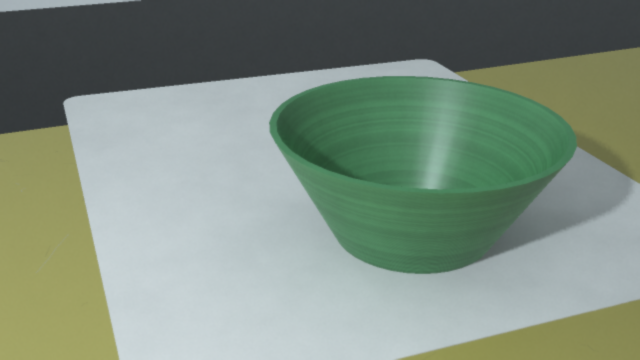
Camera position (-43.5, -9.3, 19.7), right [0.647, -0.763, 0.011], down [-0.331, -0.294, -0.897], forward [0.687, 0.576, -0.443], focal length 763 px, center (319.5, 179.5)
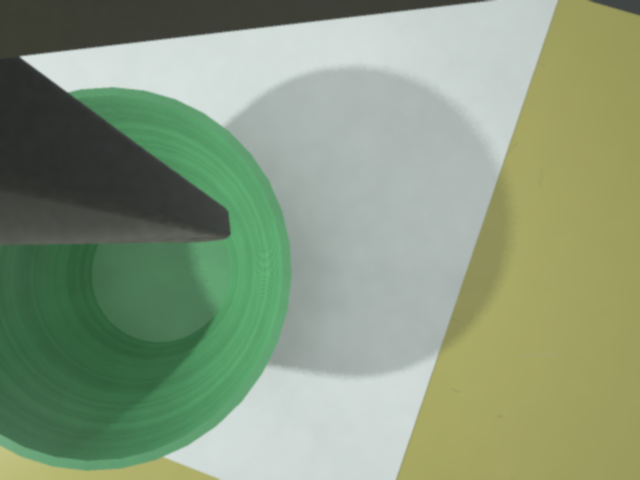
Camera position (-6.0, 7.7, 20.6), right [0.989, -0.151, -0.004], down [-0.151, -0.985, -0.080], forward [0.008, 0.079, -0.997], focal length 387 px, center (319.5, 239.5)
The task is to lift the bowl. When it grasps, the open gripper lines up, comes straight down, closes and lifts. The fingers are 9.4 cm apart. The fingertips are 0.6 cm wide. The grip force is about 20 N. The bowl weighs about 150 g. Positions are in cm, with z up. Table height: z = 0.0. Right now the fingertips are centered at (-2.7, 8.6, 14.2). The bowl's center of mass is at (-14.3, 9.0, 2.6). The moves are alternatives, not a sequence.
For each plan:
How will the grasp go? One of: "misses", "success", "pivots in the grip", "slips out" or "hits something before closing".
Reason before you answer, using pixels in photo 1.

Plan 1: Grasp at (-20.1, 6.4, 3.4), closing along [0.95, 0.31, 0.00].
Open fingertips: (352, 291) and (419, 186)
Their height above the table: 3.4 cm
Way in: clear.
The fingers overlap it by 2.5 cm from their tips.
Width at the pads: 1.7 cm
Once gripped, the pads press on it about 15° from head-on.
Weight: about 150 g
Center of mass: (415, 185), 6.4 cm horizontally from the middle of where it's gripped
That's more twist than the pads can resist.
Answer: pivots in the grip

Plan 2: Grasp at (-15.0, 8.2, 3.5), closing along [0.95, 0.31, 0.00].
Open fingertips: (393, 223) and (444, 143)
Their height above the table: 3.5 cm
Way in: a finger hits the bowl at (395, 203).
Answer: hits something before closing
